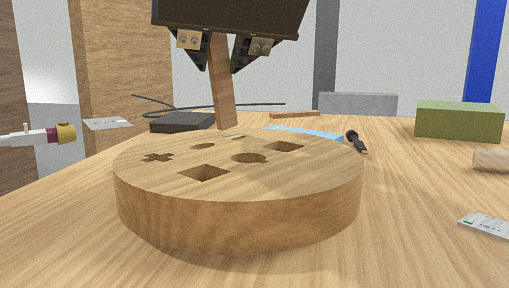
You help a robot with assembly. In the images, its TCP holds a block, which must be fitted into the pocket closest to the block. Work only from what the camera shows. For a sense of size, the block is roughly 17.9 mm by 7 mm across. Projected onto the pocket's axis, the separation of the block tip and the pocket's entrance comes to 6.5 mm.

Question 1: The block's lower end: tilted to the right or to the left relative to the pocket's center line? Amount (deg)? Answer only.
Right, 6.5 deg
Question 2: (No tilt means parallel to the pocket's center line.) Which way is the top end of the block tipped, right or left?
It's tipped left.
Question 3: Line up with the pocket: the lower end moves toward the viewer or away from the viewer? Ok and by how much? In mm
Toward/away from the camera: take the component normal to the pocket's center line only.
Can't tell exactly from this view: probably between 12.0 mm toward and 3.0 mm away. I'd look again from closer, or from another side.
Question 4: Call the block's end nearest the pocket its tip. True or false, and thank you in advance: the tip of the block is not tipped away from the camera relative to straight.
False
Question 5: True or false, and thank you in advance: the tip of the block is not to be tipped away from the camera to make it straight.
True
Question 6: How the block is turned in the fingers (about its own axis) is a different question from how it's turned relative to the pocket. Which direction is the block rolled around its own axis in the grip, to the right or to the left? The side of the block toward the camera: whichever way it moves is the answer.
Right
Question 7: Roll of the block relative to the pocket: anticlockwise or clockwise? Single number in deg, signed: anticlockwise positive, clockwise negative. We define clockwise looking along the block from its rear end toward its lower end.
-7.3
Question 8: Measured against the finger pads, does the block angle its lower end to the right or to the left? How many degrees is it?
Right, 12.9 deg
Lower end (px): (227, 127)
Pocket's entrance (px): (238, 136)
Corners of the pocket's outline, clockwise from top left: (227, 138), (242, 134), (249, 135), (234, 139)
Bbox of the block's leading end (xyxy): [218, 124, 236, 130]
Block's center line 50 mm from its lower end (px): (220, 70)
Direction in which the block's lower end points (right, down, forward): [0.10, 0.93, 0.36]
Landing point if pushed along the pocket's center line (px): (227, 134)
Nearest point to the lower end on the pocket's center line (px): (238, 129)
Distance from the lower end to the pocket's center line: 12.0 mm
